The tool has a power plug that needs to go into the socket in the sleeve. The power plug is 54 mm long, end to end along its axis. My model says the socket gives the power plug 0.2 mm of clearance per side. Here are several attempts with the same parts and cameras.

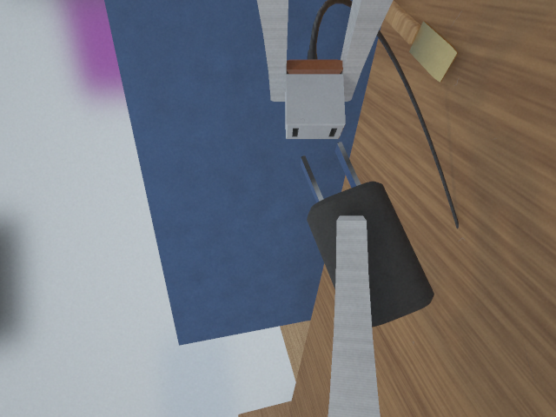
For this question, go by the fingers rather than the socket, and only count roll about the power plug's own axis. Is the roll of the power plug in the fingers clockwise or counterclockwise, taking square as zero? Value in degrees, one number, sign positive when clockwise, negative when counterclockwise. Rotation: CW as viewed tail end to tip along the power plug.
8
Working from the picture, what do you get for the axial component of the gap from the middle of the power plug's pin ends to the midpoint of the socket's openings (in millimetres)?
7.1 mm

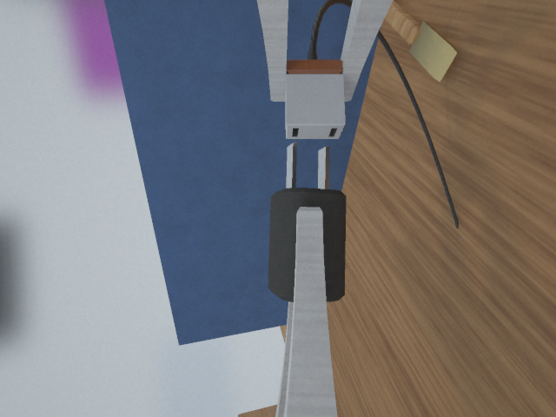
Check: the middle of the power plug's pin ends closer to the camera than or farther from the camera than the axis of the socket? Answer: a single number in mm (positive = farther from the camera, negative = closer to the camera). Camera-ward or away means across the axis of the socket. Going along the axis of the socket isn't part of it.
10.0
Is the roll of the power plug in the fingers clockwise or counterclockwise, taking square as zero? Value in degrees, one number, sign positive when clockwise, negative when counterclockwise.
17
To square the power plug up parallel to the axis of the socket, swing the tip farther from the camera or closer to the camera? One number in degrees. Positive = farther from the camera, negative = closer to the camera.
7
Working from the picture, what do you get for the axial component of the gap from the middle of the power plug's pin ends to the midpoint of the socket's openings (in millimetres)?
0.6 mm

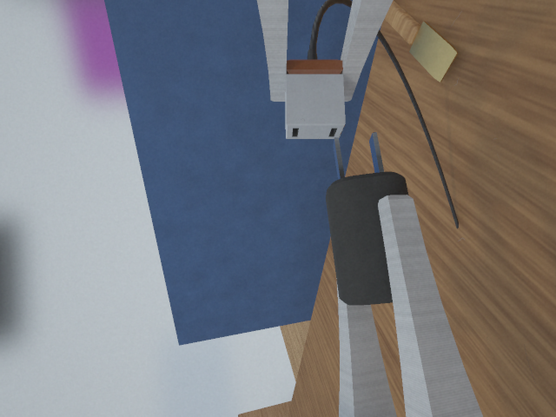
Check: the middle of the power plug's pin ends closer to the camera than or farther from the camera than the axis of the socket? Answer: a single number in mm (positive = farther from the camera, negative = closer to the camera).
5.3
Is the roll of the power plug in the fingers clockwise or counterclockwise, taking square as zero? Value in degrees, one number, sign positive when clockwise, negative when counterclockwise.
-19
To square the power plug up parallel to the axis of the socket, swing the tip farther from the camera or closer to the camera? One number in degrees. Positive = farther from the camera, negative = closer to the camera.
-2
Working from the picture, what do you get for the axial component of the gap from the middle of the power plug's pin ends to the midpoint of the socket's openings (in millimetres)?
0.9 mm

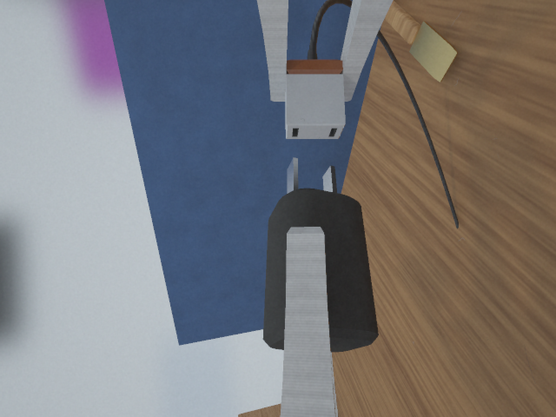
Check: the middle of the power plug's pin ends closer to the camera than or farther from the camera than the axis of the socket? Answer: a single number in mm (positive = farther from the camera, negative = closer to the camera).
-0.9
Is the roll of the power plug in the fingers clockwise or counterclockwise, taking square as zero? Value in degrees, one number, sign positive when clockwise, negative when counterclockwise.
25
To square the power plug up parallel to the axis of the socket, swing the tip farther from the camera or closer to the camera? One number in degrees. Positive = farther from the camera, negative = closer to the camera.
-20
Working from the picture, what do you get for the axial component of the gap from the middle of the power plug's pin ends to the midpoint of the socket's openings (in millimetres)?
12.5 mm

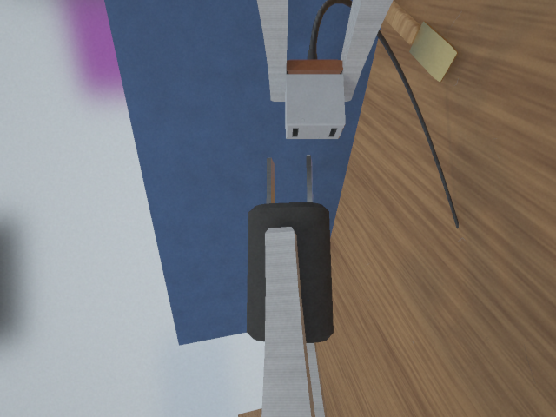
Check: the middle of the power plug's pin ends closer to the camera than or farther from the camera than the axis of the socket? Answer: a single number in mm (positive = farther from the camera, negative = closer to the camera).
-2.1
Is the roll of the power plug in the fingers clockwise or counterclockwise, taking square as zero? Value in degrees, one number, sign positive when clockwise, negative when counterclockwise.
0
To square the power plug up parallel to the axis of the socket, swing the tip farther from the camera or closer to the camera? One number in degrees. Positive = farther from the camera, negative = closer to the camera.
0
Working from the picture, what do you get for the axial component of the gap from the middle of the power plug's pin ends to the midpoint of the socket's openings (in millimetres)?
9.9 mm

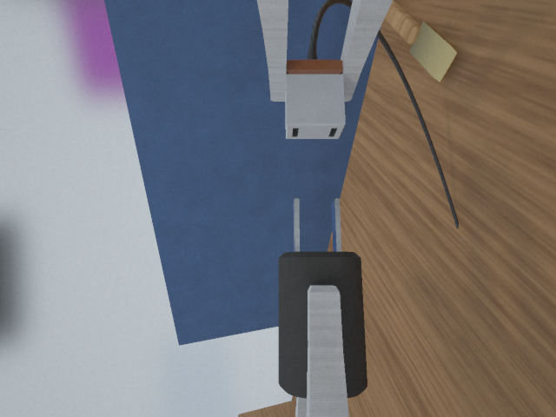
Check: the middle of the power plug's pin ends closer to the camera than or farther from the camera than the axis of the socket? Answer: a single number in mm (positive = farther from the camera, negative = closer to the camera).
0.0
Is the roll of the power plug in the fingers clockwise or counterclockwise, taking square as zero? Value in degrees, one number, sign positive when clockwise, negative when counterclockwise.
0
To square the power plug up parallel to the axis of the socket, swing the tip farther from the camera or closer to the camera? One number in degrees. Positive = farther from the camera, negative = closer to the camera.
0
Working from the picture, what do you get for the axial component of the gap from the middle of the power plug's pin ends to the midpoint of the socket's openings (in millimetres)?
23.5 mm

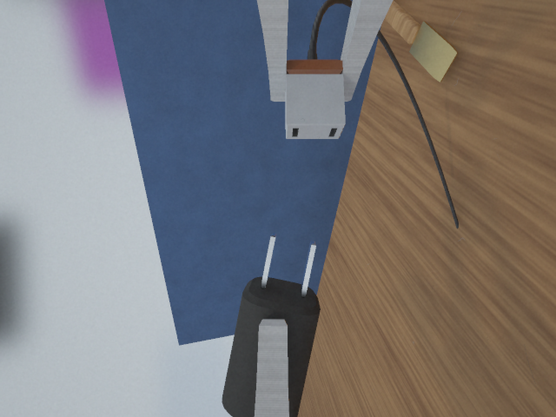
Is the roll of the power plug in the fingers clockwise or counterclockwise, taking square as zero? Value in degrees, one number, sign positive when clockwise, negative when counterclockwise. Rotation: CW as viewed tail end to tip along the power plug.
3
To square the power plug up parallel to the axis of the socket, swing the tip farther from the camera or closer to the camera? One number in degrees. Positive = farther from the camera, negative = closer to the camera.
14
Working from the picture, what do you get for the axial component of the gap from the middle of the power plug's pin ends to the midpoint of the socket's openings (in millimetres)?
35.8 mm

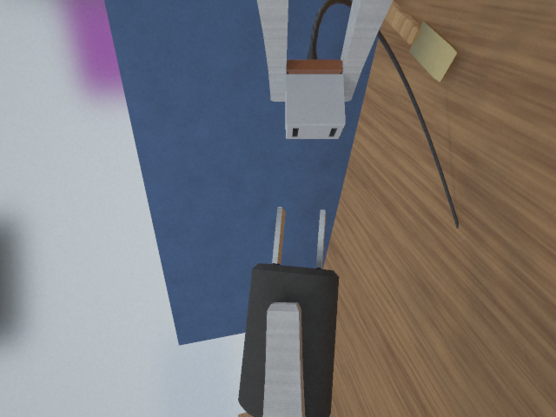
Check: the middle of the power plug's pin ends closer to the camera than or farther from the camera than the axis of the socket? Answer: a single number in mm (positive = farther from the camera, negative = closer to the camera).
-5.6
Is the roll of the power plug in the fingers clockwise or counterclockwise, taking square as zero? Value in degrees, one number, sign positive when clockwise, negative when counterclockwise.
0
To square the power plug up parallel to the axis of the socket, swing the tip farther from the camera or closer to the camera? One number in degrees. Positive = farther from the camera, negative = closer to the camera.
1
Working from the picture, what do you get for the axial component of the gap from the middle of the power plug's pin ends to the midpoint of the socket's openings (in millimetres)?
27.6 mm
